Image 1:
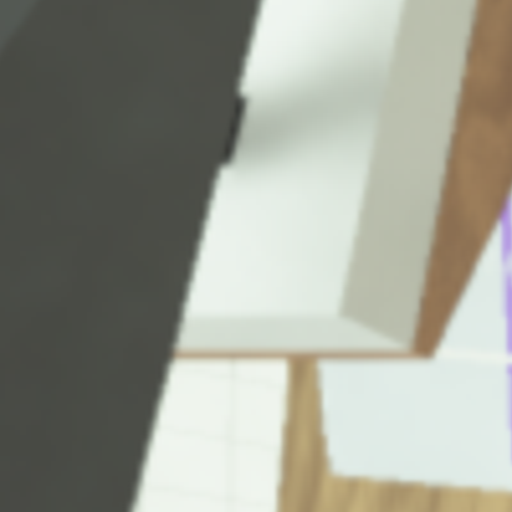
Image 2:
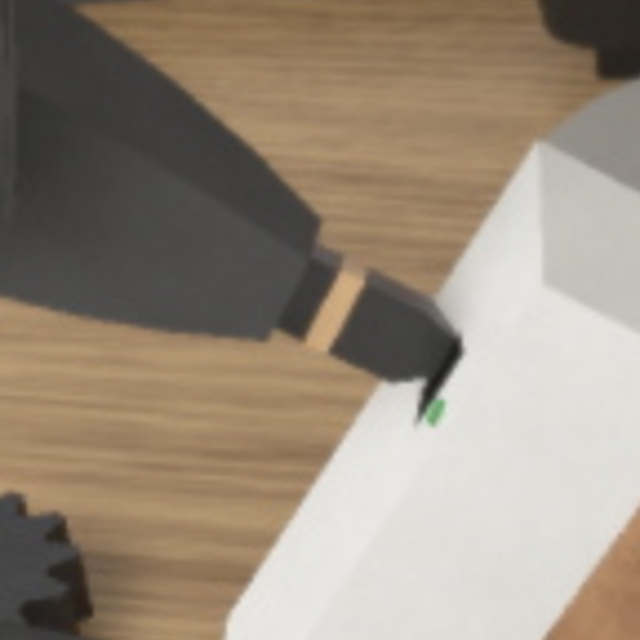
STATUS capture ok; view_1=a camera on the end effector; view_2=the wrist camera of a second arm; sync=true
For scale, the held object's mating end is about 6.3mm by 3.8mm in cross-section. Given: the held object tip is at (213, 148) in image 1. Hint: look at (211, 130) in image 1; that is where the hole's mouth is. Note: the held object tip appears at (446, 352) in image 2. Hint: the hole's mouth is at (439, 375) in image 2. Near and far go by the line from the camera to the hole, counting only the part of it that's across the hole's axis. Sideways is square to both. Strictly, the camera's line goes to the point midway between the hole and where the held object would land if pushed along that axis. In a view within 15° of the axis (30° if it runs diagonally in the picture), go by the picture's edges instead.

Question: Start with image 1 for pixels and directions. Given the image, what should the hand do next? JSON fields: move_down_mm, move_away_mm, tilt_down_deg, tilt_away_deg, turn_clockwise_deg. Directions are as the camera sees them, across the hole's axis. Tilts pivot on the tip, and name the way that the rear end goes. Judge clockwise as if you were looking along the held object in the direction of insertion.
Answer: {"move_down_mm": -1.0, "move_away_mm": 1.3, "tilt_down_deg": 6, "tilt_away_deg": 3, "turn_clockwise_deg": 0}
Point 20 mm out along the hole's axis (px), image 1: (73, 46)
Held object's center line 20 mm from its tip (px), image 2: (186, 227)
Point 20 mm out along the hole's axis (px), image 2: (184, 249)
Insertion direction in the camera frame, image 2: [0.85, 0.41, 0.34]
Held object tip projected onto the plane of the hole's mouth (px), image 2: (450, 355)
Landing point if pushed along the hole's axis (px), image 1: (215, 149)
